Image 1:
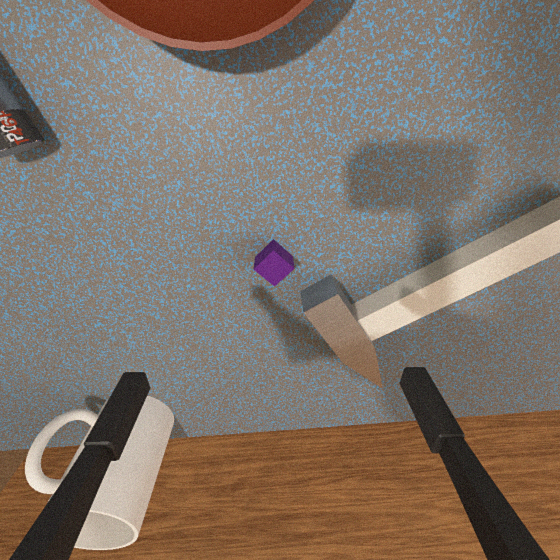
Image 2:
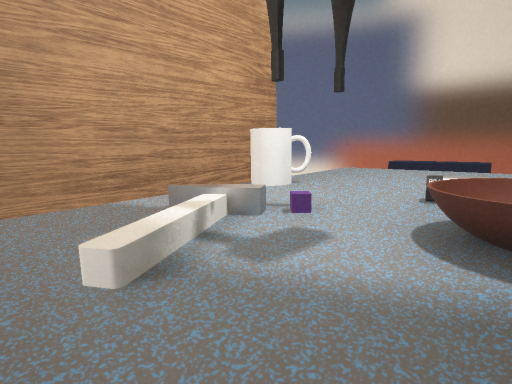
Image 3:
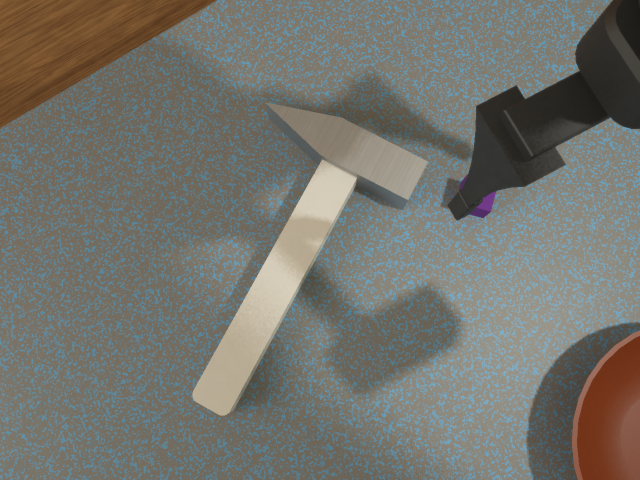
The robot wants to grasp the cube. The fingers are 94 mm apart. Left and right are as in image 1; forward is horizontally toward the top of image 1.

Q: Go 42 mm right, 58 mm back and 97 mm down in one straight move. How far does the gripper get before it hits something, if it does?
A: All the way
